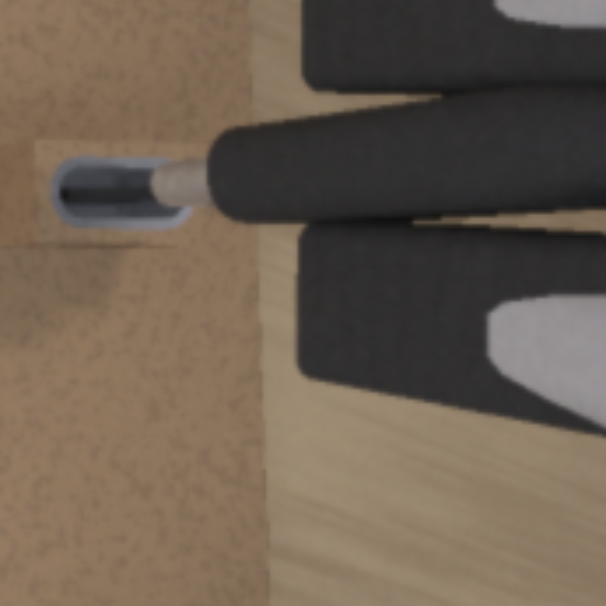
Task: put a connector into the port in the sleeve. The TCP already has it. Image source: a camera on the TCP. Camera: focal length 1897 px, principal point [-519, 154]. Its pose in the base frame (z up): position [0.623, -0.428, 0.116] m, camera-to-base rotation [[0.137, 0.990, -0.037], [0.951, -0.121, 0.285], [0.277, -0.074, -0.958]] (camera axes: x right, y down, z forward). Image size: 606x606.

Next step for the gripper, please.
It's lined up and straight, so slide it straight in.
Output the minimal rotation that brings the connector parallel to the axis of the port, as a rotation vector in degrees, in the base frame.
[0, 0, 0]
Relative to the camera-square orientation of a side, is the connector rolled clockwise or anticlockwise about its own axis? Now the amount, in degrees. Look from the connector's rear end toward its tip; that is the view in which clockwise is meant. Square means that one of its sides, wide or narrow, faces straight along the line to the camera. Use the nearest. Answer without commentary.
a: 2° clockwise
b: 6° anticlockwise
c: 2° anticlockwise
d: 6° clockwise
d
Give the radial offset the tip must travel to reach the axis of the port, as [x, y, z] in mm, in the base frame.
[0.0, -0.3, 0.0]
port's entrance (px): [123, 192]
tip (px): [211, 185]
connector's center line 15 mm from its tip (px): [406, 165]
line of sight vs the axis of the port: 35°
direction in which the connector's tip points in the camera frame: [-0.28, 0.08, 0.96]
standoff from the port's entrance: 8 mm
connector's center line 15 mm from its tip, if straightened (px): [406, 167]
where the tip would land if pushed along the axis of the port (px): [126, 192]
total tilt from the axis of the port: 0°
